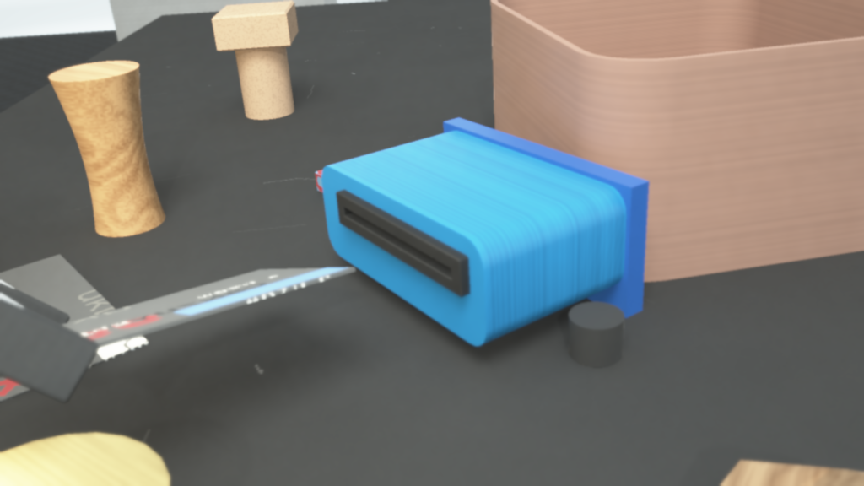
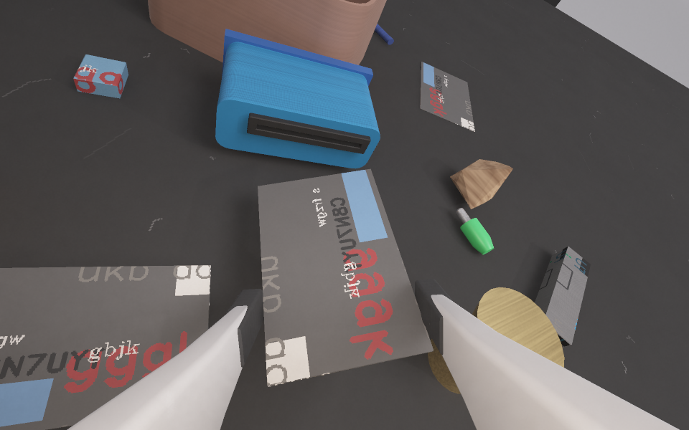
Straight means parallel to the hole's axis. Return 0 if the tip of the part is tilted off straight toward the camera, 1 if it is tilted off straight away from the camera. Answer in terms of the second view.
1
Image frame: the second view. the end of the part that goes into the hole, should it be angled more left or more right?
right
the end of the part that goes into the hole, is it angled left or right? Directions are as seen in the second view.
left
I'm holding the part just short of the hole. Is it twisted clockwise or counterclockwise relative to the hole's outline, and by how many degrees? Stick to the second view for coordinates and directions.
Counterclockwise, 20 degrees.
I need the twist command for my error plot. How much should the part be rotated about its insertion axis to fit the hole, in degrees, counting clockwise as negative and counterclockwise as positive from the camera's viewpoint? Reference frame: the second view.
-20°
